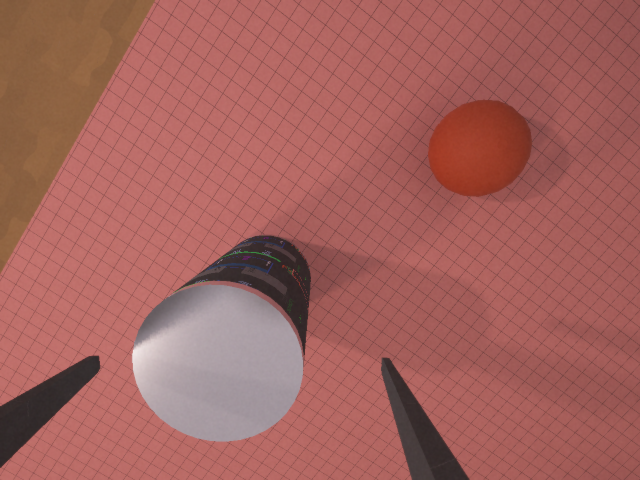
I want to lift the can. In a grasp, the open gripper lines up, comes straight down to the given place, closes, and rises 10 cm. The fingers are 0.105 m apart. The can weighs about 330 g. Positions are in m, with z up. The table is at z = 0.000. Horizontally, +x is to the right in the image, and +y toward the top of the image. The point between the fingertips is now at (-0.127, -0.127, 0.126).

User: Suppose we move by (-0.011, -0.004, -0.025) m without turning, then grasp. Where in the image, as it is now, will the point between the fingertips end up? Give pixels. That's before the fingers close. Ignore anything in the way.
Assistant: (230, 341)

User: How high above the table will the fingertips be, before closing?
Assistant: 0.101 m

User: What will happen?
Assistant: It's held firmly, and lifts cleanly.

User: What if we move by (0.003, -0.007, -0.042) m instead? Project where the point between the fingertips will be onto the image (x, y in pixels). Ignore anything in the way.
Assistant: (267, 331)

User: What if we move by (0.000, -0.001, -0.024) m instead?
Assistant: (253, 335)

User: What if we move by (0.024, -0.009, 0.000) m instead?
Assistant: (306, 384)

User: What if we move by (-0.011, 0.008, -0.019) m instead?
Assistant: (223, 320)
